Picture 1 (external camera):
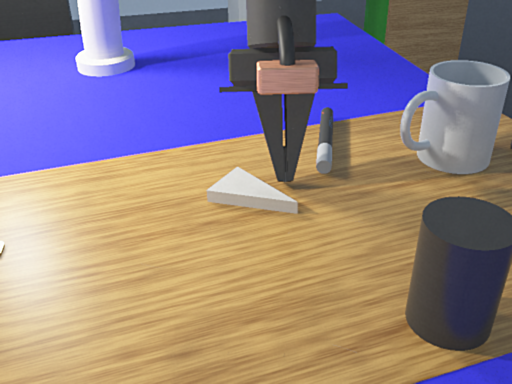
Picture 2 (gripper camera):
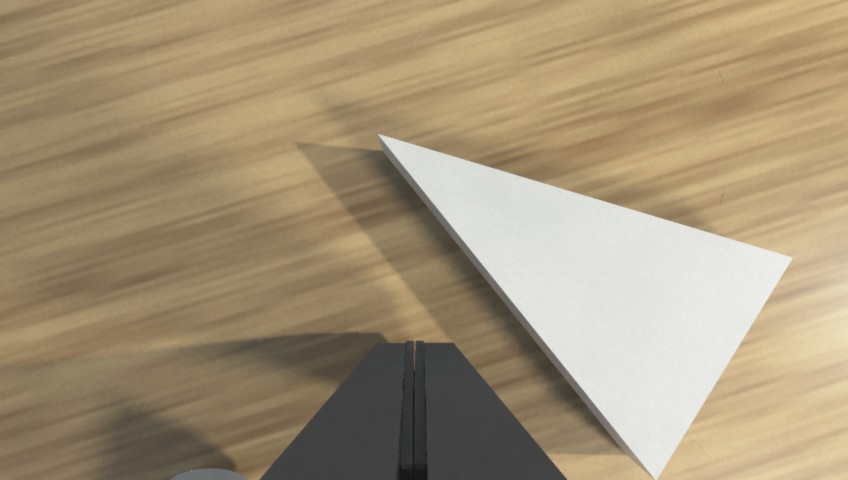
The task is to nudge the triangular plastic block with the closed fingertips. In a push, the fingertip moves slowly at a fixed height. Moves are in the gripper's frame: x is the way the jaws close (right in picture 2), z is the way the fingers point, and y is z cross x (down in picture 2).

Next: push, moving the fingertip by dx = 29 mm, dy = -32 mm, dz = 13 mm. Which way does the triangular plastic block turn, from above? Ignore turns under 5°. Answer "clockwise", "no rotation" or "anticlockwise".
clockwise
